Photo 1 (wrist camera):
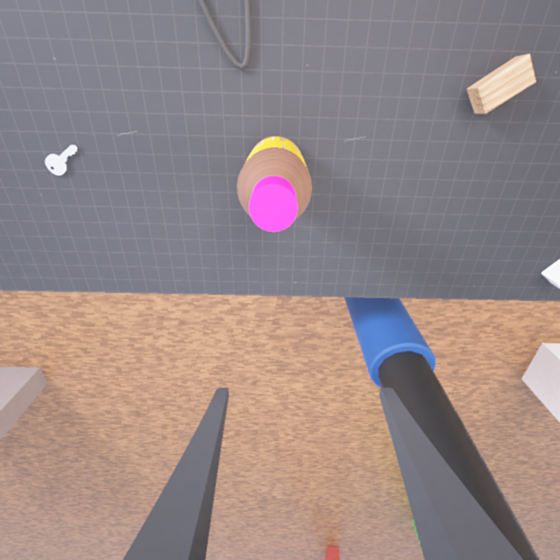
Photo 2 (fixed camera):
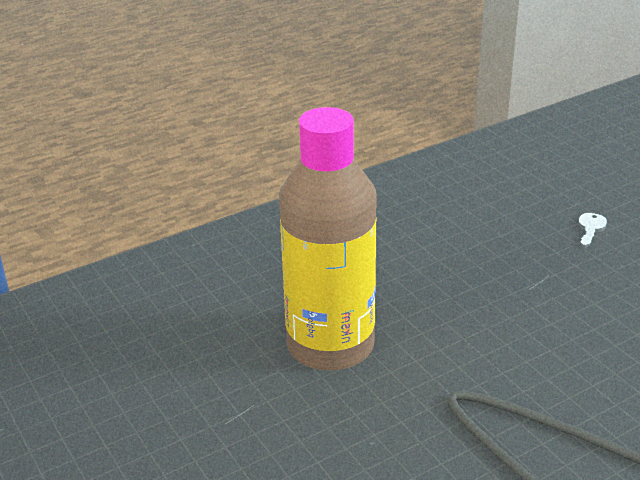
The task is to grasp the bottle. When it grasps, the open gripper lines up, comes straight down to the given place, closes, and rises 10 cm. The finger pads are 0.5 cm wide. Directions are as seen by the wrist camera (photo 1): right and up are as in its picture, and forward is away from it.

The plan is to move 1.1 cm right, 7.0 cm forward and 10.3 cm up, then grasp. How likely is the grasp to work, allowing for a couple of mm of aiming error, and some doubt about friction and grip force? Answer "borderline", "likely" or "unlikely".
unlikely

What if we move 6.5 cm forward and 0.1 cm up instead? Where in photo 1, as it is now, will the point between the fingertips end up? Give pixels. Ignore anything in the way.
[296, 352]

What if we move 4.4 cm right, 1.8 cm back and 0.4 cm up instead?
[426, 398]

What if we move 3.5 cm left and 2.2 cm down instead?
[222, 442]

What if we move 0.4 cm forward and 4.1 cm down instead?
[303, 479]

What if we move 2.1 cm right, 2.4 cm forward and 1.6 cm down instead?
[342, 405]

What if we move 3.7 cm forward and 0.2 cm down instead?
[298, 371]

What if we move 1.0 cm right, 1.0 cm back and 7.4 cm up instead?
[329, 215]

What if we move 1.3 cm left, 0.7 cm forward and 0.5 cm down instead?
[273, 396]
